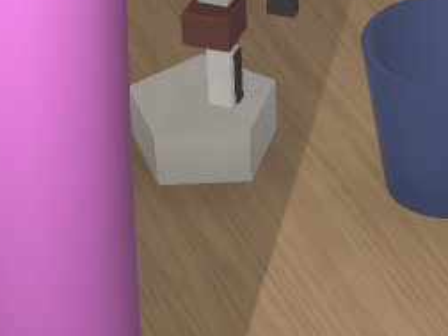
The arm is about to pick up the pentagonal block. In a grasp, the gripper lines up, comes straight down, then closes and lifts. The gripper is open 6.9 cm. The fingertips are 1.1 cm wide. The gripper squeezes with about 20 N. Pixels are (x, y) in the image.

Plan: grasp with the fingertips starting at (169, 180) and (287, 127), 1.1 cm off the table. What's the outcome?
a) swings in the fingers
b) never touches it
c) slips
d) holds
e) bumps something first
c
